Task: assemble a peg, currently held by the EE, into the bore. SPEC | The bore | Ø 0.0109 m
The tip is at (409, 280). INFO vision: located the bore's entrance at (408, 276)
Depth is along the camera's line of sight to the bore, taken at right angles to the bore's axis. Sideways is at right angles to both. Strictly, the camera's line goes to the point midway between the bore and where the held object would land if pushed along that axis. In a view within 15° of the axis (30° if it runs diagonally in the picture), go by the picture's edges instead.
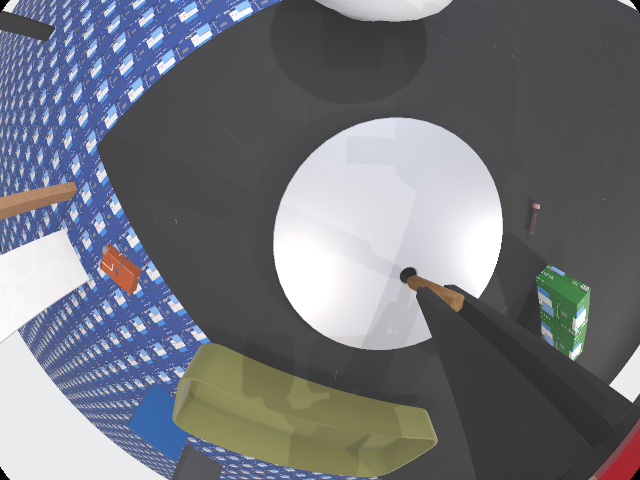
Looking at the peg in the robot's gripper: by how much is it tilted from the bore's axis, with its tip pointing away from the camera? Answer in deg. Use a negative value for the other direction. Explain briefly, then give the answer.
Tip at (409, 280)
30 mm back along its center line: (439, 294)
If it were straight, that would be at (429, 307)
The difference has a component of 2.1 px towards the camera
At about 1.53 px/mm, that's 2.1 / 1.53 = 1.4 mm
Its rear end leans asin(1.4 / 30) = 3° that way, so its tip points away from the camera
Answer: +3
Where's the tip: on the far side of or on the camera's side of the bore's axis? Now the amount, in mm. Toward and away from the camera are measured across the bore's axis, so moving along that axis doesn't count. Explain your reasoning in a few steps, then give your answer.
Tip at (409, 280), bore at (408, 276)
Gap along the axis ≈ 2.2 mm
Pushed straight in, it lands at (408, 278)
Its miss has a component of 1.9 px away from the camera
Scale that way ≈ 1.4 px/mm
Offset = 1.9 / 1.4 = 1.4 mm
Answer: 1.4 mm to the far side
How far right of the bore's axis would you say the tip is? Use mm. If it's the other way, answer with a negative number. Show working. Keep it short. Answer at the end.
Tip at (409, 280), bore at (408, 276)
Gap along the axis ≈ 2.2 mm
Pushed straight in, it lands at (408, 278)
Its miss has a component of 1.6 px left
Scale that way ≈ 1.69 px/mm
Offset = 1.6 / 1.69 = 0.9 mm
Answer: -0.9
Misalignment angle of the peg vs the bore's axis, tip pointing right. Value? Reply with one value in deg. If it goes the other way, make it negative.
-15
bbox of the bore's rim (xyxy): [400, 267, 417, 284]
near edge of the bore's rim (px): (404, 269)
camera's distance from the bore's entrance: 14.7 cm
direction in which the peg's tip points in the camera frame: [-0.16, -0.08, 0.98]
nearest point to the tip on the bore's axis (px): (409, 277)
